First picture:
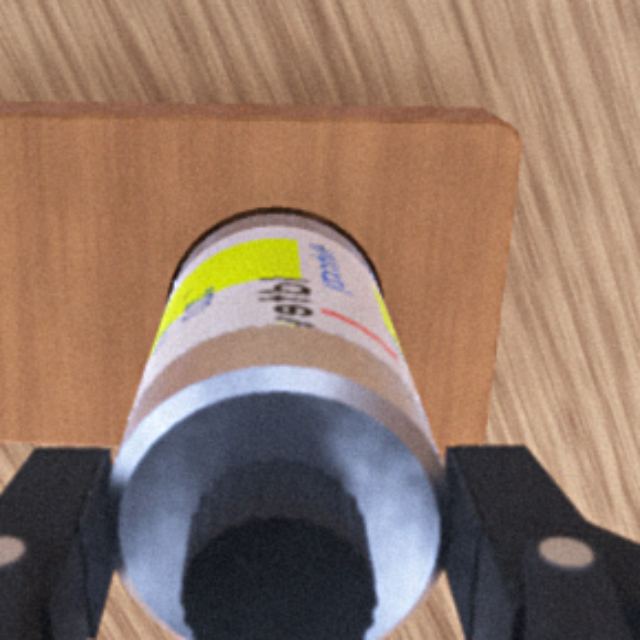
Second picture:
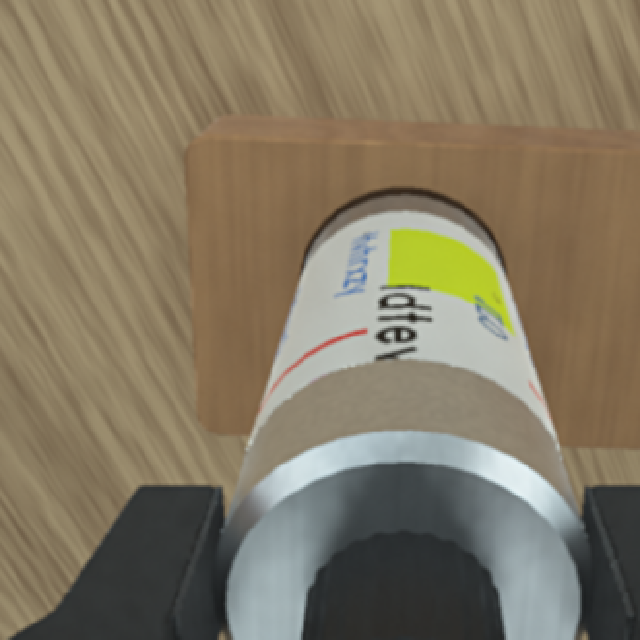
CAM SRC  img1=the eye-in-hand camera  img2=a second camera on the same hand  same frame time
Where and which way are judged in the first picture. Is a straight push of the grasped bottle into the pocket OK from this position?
Yes. It's lined up and straight, so guide it straight in.
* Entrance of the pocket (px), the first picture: (274, 314)
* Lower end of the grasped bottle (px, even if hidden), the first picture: (274, 314)
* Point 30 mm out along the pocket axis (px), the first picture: (275, 375)
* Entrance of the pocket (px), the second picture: (403, 286)
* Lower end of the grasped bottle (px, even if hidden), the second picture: (403, 287)
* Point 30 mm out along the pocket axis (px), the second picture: (403, 362)
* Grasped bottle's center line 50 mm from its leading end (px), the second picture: (403, 440)
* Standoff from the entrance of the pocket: 0.0 cm
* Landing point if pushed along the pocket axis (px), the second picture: (403, 286)
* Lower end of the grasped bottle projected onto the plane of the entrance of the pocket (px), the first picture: (274, 314)
